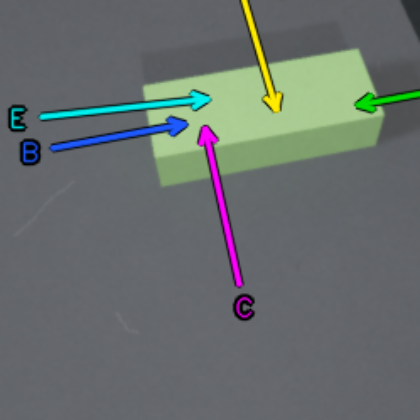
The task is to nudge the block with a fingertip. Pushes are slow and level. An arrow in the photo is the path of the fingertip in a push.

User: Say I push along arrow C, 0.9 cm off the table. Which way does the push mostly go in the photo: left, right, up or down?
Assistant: up

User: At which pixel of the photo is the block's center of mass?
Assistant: [261, 116]

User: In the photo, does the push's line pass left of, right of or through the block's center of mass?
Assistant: Left of it

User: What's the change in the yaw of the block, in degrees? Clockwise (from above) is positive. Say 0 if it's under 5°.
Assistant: 25
